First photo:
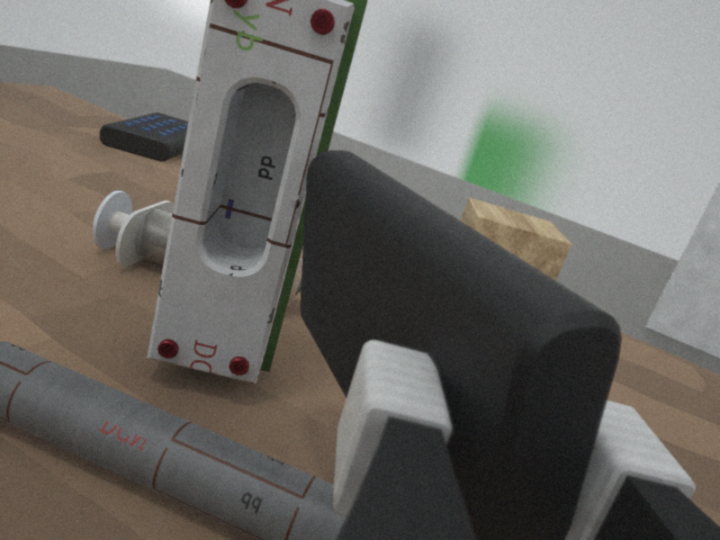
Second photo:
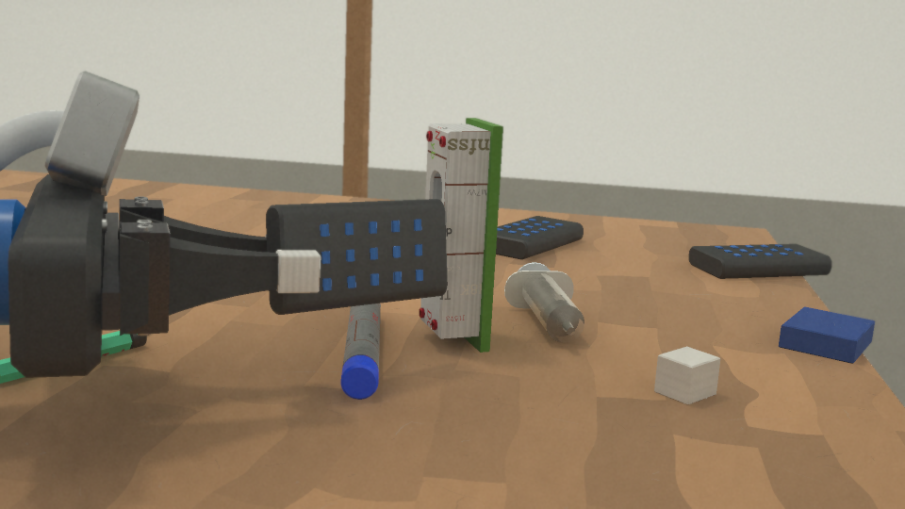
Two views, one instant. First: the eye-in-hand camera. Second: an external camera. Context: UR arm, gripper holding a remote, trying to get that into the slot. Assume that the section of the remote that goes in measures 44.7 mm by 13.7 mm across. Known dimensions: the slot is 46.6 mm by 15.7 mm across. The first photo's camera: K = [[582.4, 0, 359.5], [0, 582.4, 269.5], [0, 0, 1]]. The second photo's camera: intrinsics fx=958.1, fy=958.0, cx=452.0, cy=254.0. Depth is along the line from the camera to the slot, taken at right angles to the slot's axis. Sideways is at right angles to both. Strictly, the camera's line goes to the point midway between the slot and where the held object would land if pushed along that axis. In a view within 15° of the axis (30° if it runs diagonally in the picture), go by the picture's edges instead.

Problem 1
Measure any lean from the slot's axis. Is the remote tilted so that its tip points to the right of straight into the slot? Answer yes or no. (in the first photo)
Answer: no
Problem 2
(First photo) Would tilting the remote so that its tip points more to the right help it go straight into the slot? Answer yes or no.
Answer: yes
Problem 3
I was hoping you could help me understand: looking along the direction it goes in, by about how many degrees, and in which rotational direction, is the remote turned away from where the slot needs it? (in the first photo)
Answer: 11° counterclockwise
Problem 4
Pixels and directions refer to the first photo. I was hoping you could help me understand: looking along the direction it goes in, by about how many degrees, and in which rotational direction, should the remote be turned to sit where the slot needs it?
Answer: 11° clockwise
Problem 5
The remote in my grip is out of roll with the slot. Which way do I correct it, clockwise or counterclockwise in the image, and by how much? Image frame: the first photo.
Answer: Clockwise, by 11°.
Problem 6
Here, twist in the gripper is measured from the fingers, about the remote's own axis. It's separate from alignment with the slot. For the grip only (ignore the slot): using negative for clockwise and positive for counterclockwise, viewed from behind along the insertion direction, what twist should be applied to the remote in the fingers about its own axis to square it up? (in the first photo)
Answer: -12°
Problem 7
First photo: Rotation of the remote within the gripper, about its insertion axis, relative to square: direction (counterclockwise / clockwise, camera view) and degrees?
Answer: counterclockwise, 12°
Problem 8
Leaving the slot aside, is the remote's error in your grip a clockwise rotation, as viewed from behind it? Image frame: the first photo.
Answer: No
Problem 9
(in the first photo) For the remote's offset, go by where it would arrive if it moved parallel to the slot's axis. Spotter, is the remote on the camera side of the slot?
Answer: No
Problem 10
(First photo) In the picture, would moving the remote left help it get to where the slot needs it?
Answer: Yes
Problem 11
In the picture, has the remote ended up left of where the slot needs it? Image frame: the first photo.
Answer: No
